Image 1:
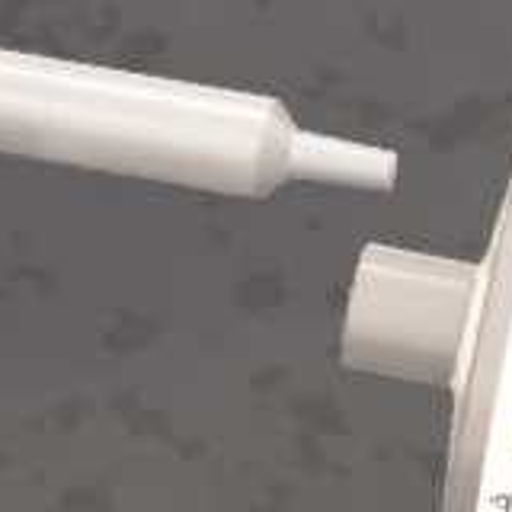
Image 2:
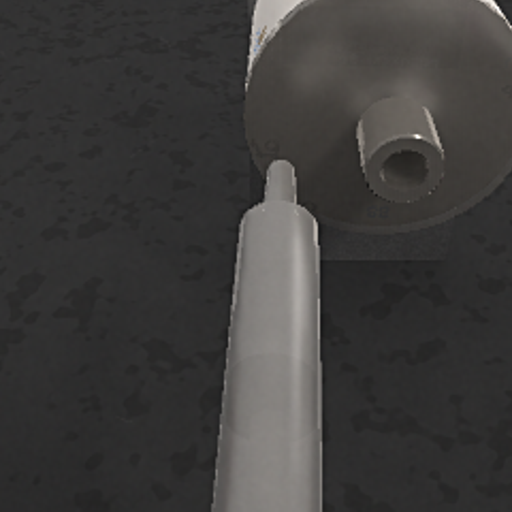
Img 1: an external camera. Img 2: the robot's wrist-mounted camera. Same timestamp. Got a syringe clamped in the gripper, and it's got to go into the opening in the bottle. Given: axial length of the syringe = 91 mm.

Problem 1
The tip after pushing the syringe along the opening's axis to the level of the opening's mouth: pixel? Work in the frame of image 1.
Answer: (395, 172)
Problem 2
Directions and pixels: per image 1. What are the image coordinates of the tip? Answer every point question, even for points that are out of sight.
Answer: (392, 172)
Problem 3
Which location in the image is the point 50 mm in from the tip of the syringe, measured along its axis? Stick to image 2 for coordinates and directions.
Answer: (270, 439)
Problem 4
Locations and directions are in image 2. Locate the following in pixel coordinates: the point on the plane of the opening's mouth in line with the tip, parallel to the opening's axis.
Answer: (281, 169)
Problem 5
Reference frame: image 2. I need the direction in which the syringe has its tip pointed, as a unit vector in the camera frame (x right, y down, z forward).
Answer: [0.03, -0.58, 0.82]
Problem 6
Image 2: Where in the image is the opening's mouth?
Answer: (405, 170)
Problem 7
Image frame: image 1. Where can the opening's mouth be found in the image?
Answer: (354, 304)
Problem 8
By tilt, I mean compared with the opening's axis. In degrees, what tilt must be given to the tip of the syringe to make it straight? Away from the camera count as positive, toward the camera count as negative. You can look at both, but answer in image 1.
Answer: +2°
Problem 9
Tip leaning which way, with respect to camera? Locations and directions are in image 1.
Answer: Toward the camera.
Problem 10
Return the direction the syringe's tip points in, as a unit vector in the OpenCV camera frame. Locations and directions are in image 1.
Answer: [0.96, 0.21, -0.19]
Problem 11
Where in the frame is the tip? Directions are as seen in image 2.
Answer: (281, 170)
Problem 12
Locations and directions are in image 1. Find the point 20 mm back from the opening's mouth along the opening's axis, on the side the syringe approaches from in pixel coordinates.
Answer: (180, 268)
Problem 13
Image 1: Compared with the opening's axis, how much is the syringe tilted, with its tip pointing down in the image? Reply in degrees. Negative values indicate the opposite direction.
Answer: -1
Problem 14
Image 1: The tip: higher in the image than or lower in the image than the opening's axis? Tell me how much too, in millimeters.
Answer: higher, 15.2 mm
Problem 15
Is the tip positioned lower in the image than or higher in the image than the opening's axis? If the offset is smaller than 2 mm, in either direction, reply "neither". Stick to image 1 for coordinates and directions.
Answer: higher
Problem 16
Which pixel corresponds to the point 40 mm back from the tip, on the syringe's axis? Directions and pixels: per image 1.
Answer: (55, 110)
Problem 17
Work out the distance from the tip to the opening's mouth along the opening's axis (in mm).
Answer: 0.2 mm
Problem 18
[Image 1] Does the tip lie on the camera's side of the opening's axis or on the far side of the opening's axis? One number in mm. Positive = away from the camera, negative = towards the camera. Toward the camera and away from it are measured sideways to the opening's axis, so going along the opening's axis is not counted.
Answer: 13.4
